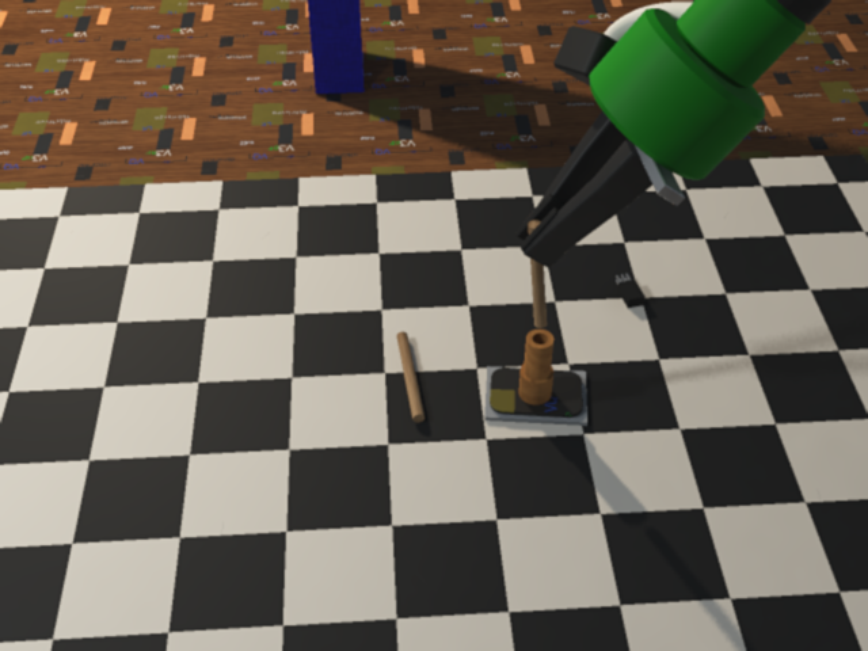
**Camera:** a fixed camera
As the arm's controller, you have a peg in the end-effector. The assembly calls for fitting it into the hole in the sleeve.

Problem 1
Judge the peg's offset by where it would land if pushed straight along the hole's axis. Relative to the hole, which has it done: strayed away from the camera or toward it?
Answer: away

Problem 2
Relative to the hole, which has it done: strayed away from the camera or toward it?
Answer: away

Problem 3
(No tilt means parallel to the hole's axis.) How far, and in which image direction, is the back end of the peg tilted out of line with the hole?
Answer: 6° to the left

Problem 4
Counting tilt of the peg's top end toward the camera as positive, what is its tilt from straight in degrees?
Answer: -2°

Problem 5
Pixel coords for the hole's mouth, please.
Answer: (540, 338)

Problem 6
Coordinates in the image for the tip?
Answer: (540, 324)

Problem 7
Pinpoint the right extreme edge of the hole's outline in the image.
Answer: (548, 339)

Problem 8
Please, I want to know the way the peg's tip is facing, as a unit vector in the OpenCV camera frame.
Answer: [0.11, 0.74, 0.66]

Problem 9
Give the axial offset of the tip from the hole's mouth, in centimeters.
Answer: 0.9 cm

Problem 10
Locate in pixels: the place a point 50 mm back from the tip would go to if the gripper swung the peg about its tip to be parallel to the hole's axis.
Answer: (546, 257)

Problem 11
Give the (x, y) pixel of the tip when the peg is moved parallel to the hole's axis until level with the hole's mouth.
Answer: (539, 335)

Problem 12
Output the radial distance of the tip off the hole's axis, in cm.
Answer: 0.3 cm
